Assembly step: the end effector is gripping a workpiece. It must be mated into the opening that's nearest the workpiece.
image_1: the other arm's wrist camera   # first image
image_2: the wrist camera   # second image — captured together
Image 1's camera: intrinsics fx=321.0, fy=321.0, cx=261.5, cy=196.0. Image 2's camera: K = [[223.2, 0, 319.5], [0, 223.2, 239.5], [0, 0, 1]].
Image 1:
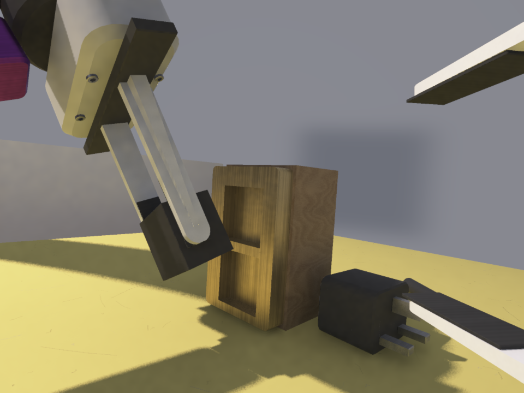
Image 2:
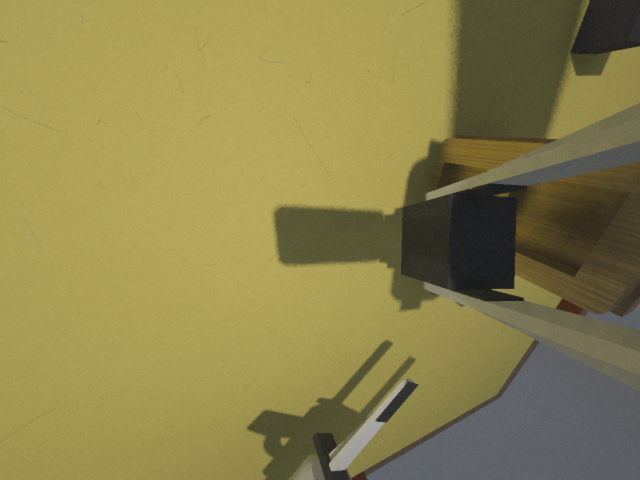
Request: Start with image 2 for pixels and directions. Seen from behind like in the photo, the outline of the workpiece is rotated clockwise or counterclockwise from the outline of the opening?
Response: counterclockwise
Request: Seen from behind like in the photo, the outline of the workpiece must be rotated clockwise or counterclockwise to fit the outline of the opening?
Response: clockwise
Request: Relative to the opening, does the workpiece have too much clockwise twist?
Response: No.
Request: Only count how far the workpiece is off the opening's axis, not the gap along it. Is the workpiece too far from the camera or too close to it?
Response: Too far from the camera, by 8.7 mm.
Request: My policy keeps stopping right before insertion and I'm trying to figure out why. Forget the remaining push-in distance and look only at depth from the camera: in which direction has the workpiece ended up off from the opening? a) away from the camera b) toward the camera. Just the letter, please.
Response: a
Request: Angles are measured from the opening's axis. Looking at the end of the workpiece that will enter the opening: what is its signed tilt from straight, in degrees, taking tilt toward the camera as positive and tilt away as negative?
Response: 12°
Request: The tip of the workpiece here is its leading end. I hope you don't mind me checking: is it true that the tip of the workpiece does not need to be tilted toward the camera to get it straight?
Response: Yes
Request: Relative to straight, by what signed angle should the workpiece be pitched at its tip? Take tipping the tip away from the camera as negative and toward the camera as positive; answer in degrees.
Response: -12°
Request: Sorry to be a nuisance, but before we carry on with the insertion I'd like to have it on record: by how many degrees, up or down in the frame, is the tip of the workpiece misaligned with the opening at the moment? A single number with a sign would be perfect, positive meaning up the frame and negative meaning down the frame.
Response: -10°
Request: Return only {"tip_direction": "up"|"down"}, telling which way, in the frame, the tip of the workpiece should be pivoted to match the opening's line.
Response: {"tip_direction": "up"}
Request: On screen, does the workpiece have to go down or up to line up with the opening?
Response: Up
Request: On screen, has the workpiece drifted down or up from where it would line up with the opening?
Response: Down
